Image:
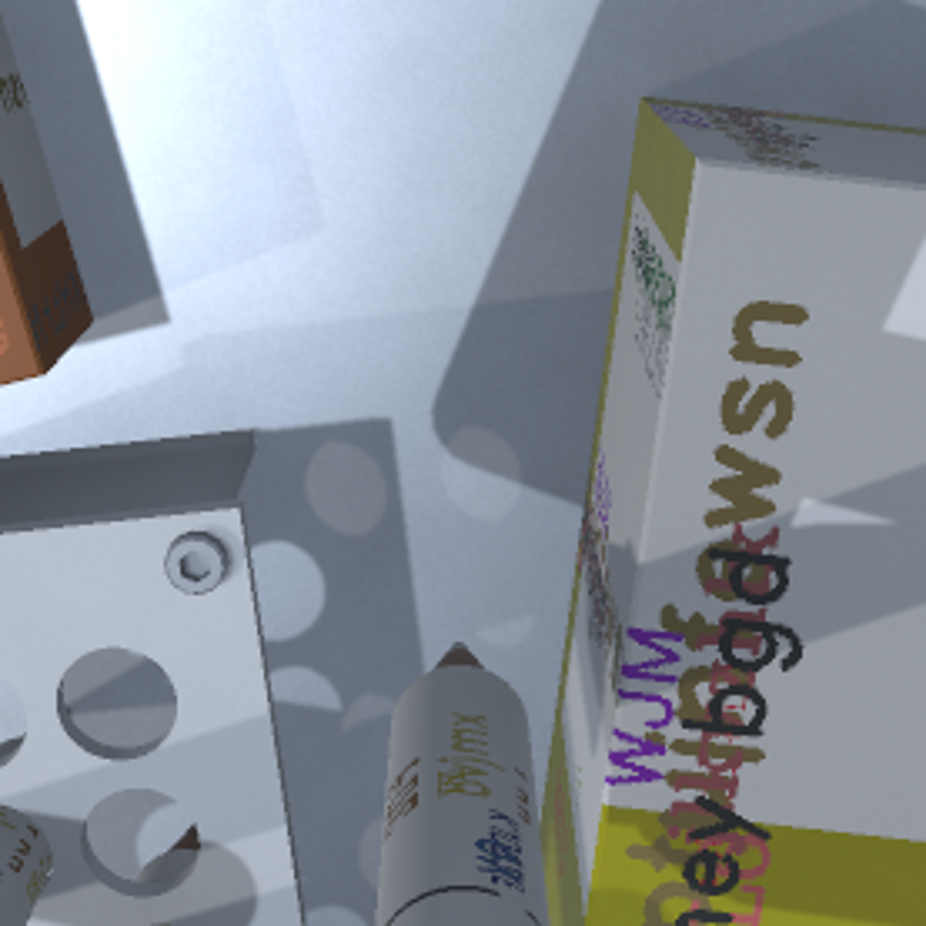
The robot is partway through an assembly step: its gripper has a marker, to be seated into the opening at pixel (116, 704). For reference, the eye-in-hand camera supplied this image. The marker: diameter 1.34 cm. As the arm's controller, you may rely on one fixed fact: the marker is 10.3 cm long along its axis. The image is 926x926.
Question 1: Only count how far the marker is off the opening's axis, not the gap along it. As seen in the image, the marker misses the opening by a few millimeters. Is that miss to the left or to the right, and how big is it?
To the right, 35.5 mm
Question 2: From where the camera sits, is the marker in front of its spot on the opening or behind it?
in front
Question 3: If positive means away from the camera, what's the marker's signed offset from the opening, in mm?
-18.9 mm
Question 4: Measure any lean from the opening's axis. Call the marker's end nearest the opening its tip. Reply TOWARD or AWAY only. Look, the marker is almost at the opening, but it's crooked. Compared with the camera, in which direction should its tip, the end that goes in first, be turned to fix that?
TOWARD
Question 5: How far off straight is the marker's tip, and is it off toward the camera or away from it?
2°, away from the camera
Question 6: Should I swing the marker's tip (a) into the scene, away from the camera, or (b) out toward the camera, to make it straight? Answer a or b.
b
